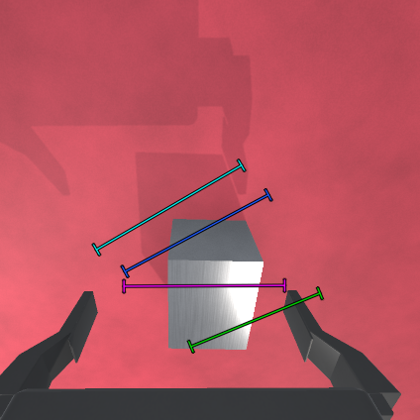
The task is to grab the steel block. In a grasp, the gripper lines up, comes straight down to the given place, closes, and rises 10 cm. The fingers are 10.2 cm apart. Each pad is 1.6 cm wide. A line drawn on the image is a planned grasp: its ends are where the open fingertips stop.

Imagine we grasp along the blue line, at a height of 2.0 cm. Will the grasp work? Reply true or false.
false
